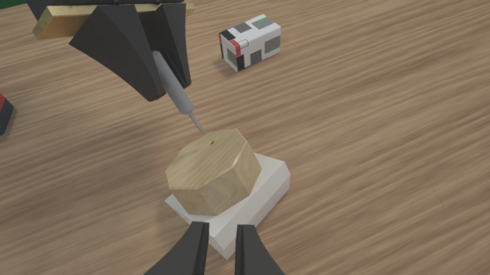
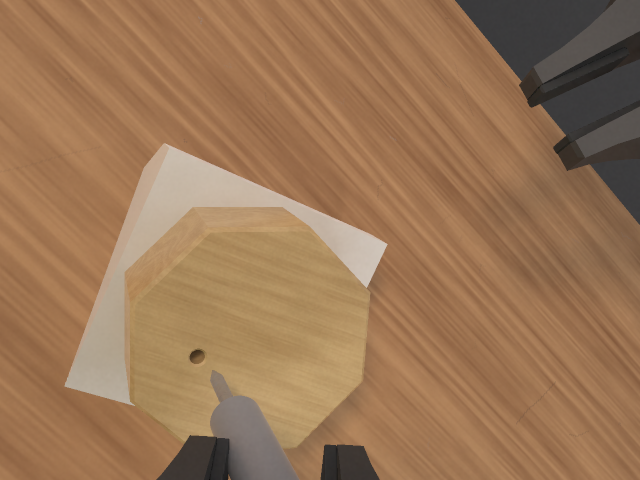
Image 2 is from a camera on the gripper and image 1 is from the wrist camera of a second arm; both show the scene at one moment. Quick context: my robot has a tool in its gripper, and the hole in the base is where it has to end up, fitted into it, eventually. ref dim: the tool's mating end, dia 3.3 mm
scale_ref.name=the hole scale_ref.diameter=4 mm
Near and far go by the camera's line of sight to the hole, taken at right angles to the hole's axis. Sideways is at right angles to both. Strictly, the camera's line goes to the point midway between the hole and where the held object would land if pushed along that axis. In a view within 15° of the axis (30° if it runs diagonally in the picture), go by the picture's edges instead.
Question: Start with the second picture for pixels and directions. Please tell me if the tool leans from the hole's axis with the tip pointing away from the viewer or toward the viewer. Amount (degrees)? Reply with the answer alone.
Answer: Toward, 1.6°
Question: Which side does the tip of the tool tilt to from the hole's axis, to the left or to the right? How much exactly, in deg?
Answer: Left, 1.3°
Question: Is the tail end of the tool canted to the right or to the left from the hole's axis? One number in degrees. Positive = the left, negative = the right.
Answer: -1.3
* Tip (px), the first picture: (204, 135)
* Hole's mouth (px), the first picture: (211, 142)
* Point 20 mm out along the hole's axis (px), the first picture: (199, 122)
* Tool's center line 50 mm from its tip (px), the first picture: (167, 80)
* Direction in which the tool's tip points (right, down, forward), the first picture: [0.43, 0.75, 0.50]
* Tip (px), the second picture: (212, 370)
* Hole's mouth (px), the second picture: (197, 357)
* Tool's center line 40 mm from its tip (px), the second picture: (254, 458)
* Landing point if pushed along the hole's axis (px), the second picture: (206, 355)
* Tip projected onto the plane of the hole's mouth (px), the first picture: (210, 144)
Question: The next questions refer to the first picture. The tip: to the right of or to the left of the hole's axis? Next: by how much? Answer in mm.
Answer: Left, 1.4 mm
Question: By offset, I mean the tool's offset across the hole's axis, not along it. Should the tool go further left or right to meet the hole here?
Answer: right
